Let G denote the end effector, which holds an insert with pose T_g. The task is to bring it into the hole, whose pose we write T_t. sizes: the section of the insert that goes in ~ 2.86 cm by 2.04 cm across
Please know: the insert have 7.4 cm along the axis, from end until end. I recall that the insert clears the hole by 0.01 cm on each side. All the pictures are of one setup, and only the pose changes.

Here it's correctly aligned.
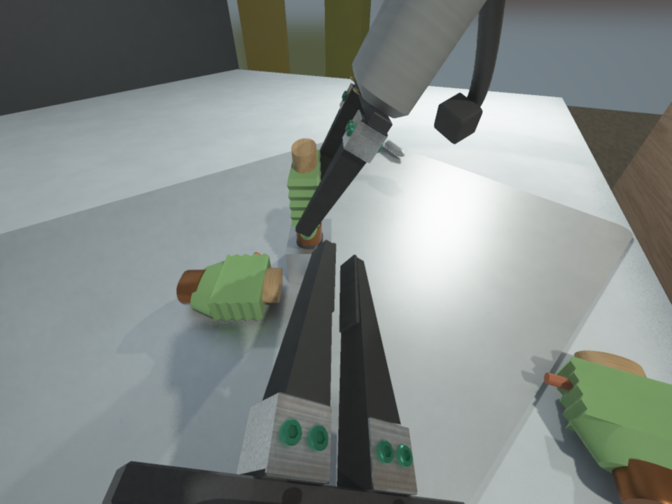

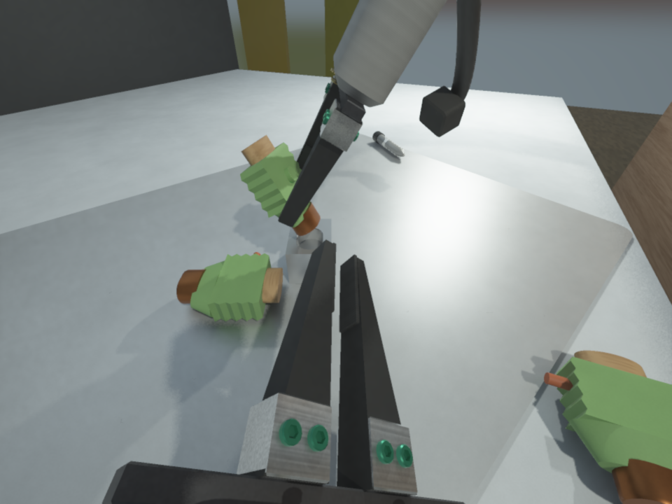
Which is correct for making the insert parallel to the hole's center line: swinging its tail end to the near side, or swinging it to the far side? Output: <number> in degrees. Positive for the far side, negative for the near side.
-13
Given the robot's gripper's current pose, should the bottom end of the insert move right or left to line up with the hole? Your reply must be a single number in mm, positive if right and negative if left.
-0.2
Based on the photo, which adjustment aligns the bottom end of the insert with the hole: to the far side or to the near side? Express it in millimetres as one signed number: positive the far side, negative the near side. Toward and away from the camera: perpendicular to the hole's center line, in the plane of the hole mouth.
-2.3
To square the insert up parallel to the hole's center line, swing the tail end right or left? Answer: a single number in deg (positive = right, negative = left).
+28
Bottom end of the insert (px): [309, 226]
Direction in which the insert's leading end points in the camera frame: [0.49, 0.76, 0.43]

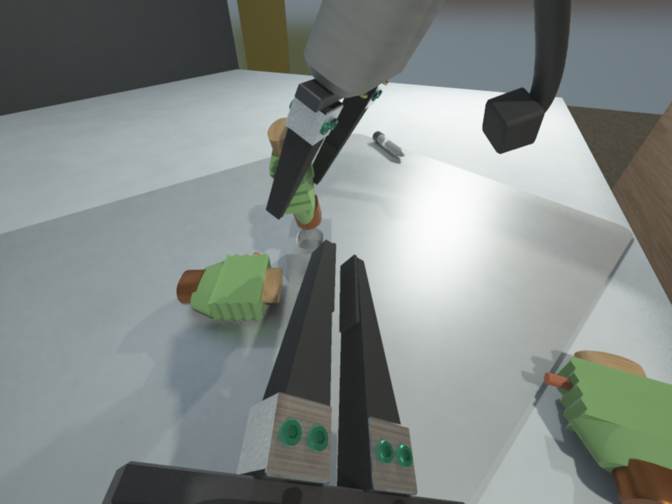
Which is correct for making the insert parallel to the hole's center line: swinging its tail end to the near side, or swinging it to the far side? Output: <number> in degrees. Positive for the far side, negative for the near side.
+6
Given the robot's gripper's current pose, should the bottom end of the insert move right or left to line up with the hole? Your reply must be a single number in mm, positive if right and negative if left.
-0.8
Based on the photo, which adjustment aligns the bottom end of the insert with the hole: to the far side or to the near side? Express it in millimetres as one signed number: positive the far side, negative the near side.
-4.0
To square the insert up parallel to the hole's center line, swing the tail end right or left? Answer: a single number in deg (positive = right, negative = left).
+11
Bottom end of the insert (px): [309, 218]
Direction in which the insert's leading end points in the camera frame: [0.19, 0.68, 0.71]

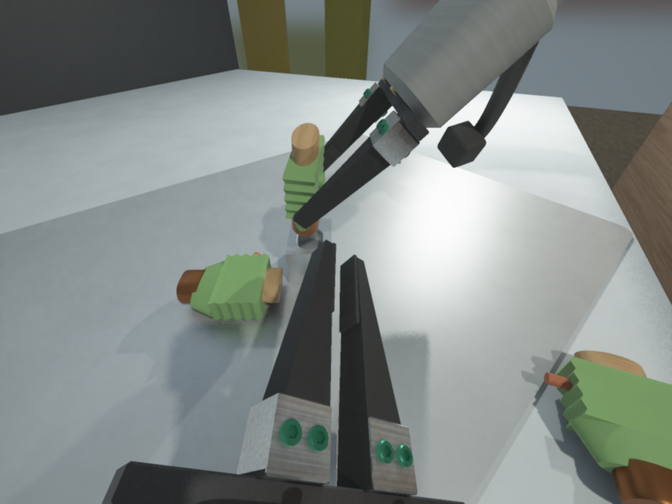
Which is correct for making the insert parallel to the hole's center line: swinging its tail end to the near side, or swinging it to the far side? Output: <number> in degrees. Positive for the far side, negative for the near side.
+9
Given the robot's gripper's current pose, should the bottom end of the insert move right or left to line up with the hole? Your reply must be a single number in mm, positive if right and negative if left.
+2.3
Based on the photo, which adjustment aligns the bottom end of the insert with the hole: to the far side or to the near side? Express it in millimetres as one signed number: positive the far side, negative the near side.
-0.3
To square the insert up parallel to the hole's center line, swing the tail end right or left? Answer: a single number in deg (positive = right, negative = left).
-3
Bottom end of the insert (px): [306, 224]
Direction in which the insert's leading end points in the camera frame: [-0.07, 0.67, 0.74]

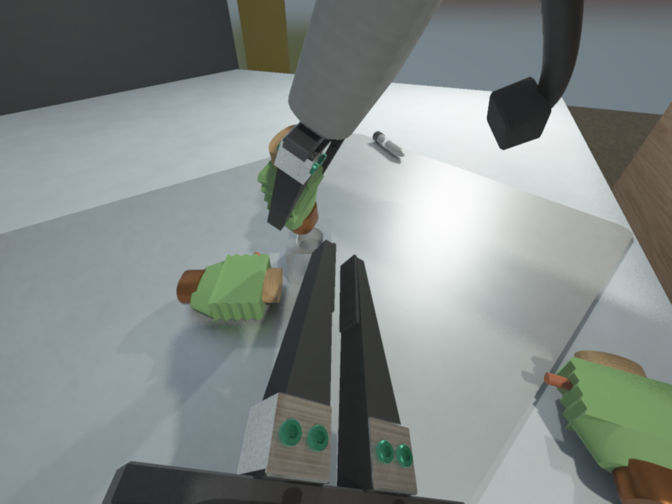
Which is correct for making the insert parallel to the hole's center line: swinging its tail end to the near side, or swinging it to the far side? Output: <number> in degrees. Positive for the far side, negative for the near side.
+10
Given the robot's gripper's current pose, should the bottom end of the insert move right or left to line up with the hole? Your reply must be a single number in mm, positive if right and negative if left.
+3.5
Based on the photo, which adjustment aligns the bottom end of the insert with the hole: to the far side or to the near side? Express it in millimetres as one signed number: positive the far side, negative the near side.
-4.8
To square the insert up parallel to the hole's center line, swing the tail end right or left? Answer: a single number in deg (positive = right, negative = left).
+6
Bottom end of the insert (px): [304, 222]
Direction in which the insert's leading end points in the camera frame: [0.07, 0.64, 0.77]

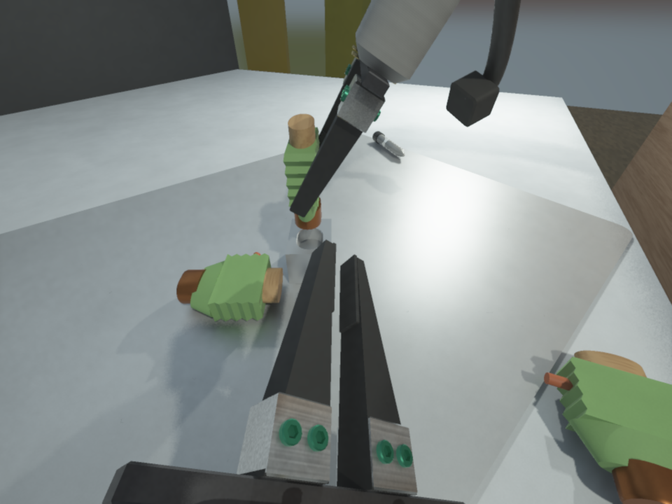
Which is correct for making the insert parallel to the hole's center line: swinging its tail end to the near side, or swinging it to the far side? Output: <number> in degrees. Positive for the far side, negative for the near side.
0
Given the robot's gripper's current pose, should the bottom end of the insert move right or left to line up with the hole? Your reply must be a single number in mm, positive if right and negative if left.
+0.1
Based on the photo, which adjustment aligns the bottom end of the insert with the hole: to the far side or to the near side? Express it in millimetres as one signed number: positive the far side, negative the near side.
0.0
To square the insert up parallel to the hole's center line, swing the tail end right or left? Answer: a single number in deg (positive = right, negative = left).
0
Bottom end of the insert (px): [308, 219]
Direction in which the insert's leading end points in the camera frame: [0.00, 0.77, 0.64]

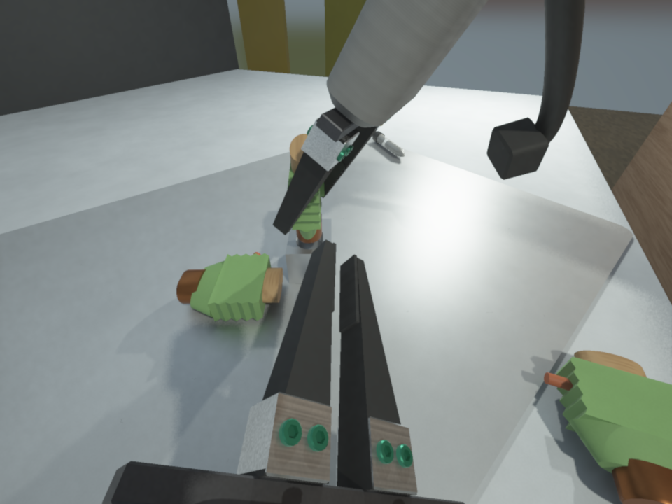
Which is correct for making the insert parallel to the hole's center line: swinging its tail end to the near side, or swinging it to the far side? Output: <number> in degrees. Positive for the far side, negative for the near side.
+9
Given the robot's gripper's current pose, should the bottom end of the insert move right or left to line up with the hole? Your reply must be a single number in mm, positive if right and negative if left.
0.0
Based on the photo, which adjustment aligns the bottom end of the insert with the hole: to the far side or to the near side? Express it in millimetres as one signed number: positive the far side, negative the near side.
-0.1
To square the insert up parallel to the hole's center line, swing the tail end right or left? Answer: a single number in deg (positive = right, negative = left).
+1
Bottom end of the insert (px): [309, 231]
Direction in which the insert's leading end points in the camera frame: [-0.01, 0.66, 0.75]

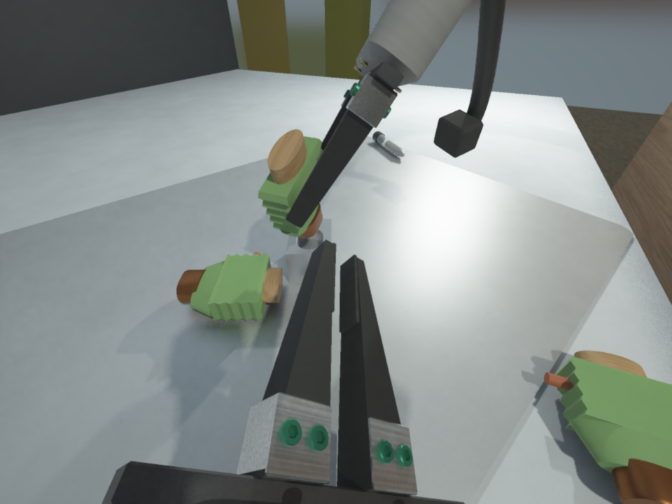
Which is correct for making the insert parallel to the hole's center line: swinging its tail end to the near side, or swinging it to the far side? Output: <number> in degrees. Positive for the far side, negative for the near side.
+20
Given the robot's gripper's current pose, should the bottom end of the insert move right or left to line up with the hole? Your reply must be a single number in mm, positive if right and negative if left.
+0.4
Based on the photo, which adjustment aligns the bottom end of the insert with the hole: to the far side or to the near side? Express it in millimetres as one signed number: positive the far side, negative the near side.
+2.6
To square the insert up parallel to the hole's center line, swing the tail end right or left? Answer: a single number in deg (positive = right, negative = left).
+8
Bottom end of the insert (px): [308, 223]
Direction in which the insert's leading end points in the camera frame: [0.09, 0.50, 0.86]
